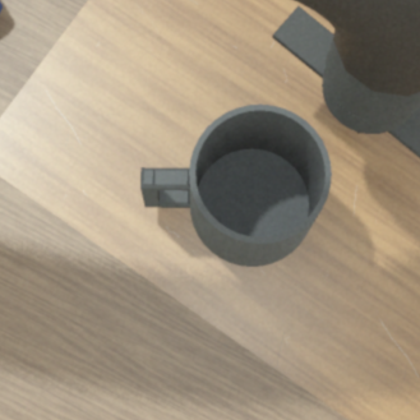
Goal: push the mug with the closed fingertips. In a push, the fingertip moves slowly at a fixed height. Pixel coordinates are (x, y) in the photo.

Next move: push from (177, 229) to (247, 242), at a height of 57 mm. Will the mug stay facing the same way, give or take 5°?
No.
